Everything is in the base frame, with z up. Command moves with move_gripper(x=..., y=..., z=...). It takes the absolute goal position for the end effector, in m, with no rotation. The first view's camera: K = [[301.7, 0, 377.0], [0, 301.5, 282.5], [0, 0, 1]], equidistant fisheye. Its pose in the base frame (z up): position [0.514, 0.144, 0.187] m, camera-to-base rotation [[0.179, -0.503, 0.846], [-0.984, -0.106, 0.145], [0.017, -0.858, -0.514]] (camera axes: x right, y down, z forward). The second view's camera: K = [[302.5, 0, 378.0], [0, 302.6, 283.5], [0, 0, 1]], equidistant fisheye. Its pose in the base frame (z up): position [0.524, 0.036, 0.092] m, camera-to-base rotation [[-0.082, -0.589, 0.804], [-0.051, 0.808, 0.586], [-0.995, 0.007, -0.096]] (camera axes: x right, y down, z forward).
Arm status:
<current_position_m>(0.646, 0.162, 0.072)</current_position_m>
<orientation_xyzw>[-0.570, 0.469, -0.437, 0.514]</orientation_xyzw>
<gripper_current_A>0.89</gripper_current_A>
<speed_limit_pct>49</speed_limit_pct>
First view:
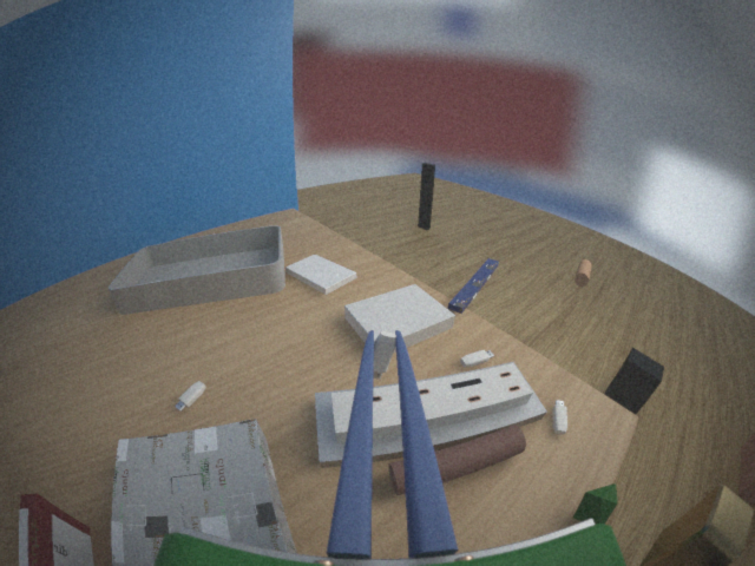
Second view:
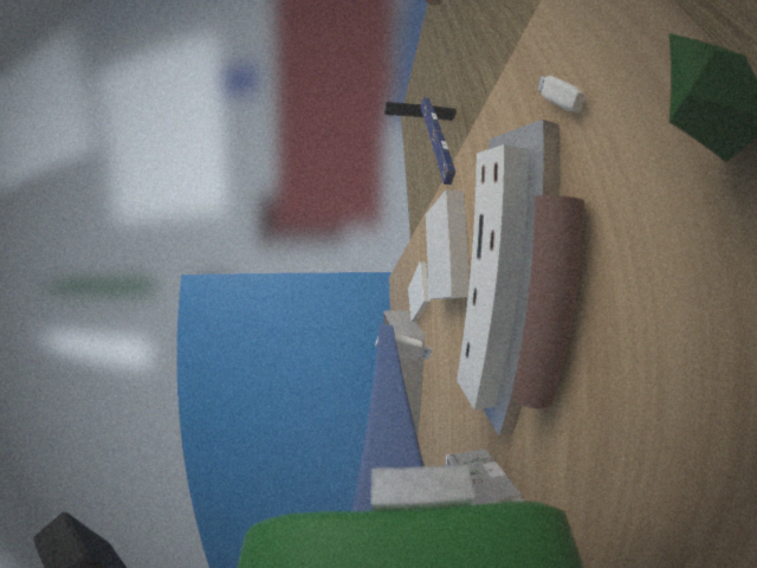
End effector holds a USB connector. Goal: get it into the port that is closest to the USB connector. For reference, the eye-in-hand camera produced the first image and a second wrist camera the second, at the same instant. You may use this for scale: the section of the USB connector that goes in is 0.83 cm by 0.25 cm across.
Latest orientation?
[-0.570, 0.469, -0.437, 0.514]

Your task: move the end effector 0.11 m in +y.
move_gripper(x=0.646, y=0.272, z=0.072)

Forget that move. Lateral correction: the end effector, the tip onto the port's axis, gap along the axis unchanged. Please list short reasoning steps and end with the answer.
Now at (0.646, 0.162, 0.072)
Move by (0.001, 0.000, 0.000)
x: 0.646 + 0.001 = 0.647
y: 0.162 + 0.000 = 0.162
z: 0.072 + 0.000 = 0.072
Answer: move_gripper(x=0.647, y=0.162, z=0.072)
